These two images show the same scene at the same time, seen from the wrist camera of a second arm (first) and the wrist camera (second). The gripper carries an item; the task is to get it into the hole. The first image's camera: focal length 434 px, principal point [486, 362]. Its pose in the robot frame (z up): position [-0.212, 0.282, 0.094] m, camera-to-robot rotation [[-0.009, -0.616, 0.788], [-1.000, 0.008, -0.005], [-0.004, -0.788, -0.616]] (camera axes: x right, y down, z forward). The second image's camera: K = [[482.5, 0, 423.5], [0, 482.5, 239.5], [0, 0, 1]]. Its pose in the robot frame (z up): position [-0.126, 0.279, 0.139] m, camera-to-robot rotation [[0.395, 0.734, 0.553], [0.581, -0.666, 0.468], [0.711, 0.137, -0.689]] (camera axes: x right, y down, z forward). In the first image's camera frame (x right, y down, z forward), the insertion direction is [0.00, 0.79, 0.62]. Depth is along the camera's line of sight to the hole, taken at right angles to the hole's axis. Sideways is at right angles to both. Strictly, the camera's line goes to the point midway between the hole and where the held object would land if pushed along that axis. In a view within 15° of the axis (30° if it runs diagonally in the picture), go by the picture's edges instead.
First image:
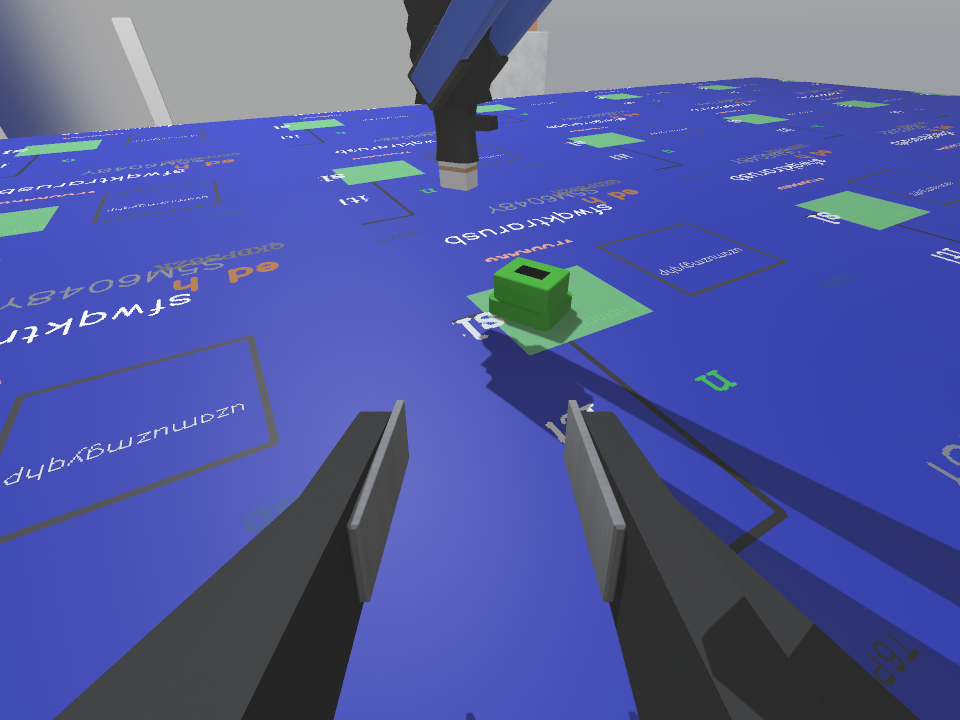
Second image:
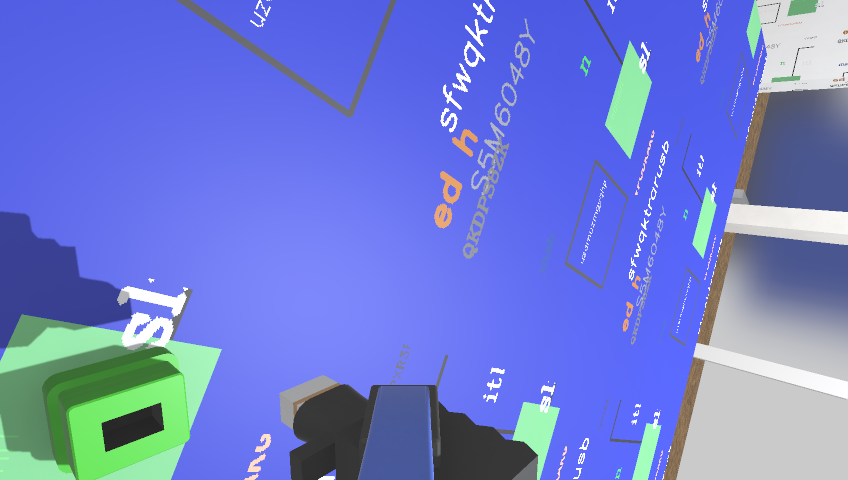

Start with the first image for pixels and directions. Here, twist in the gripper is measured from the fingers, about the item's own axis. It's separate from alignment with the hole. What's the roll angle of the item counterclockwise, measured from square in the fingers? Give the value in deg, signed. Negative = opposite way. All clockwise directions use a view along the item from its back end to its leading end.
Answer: 0
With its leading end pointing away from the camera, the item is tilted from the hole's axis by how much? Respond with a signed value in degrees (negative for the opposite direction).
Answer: -2
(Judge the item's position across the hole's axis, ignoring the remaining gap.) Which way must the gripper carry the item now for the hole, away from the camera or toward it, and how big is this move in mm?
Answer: Toward the camera, 7.5 mm.
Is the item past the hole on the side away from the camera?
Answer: Yes
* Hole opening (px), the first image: [532, 272]
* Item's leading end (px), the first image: [459, 186]
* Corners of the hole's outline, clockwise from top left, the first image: [513, 271], [523, 264], [551, 272], [542, 280]
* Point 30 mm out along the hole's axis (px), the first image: [537, 193]
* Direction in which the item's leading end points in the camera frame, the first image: [0.03, 0.80, 0.59]
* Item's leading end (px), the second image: [301, 396]
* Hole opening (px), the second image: [134, 426]
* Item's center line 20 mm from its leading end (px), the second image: [357, 431]
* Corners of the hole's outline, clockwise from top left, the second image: [101, 423], [161, 402], [164, 429], [105, 452]
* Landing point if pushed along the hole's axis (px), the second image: [243, 357]
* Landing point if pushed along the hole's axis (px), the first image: [462, 263]
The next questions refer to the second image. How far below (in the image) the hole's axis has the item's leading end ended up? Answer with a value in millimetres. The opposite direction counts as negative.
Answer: -27.9
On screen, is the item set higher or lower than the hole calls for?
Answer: higher
